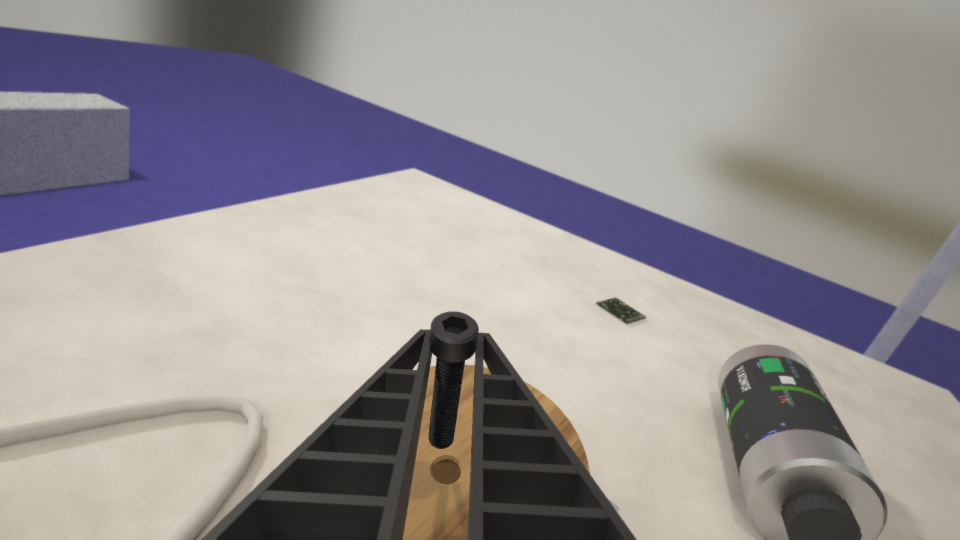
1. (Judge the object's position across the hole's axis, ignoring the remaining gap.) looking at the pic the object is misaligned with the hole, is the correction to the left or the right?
to the right
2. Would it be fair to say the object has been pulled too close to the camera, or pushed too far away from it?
pulled
